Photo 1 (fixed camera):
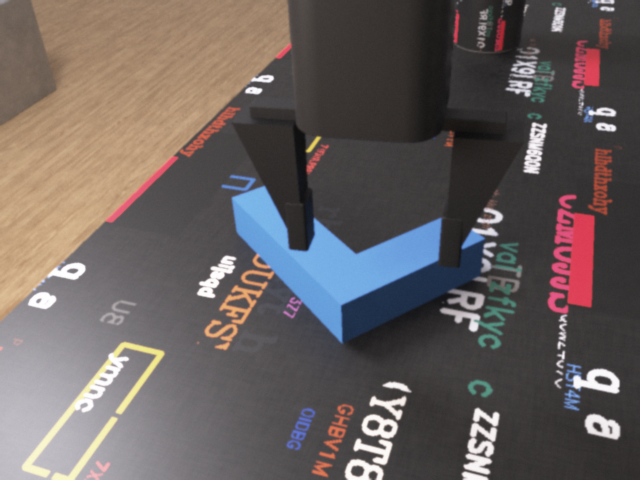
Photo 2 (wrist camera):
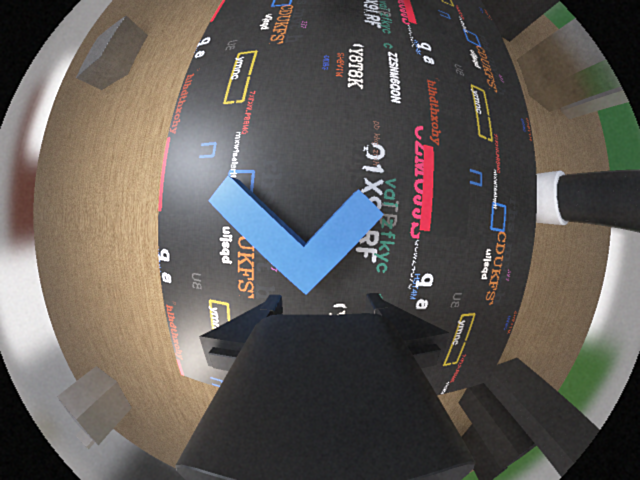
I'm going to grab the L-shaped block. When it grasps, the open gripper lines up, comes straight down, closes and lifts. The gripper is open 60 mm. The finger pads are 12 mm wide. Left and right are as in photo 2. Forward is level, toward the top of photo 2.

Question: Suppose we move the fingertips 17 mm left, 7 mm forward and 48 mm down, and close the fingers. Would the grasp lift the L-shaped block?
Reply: No.

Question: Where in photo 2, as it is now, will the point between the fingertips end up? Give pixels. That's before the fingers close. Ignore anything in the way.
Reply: [305, 276]

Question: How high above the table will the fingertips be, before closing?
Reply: 11 mm
